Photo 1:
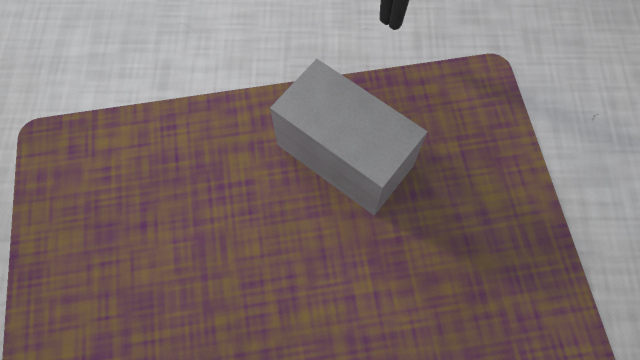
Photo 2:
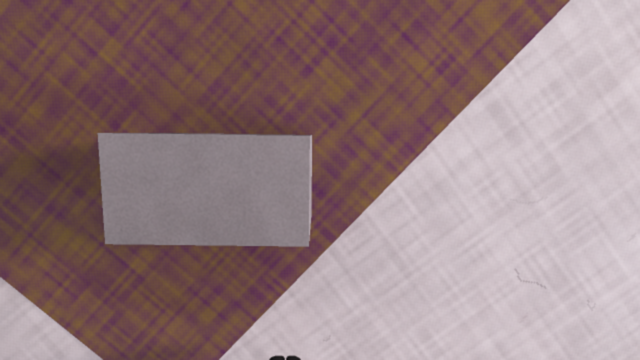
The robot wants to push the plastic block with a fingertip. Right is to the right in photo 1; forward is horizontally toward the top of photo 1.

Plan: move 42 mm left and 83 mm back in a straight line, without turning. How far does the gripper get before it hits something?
About 44 mm
